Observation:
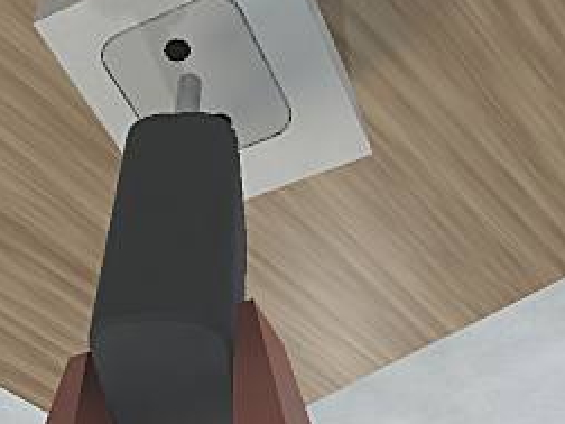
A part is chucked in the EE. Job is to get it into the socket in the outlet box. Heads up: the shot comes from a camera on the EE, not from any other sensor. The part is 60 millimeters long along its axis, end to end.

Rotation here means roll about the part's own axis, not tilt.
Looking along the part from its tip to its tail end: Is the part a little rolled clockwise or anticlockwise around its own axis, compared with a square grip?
Anticlockwise
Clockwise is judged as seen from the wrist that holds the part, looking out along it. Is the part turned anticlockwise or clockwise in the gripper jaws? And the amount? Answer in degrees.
20 degrees clockwise
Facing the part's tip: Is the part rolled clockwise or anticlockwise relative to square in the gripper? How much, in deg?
20 degrees anticlockwise
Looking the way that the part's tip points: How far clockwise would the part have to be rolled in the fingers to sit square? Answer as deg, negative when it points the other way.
-20
